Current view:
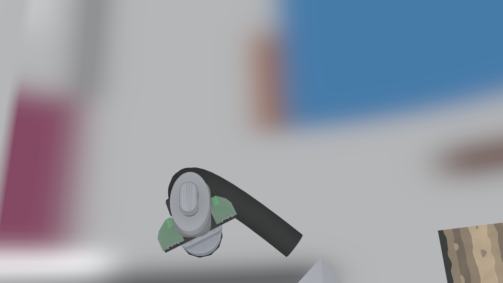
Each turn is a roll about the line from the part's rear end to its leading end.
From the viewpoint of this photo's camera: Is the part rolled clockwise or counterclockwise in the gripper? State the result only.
clockwise

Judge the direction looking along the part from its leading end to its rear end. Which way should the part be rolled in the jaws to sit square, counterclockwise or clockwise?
counterclockwise

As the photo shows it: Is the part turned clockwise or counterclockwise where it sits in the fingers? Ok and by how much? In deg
clockwise, 25°

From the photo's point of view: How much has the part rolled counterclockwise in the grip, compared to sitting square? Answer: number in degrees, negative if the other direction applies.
-25
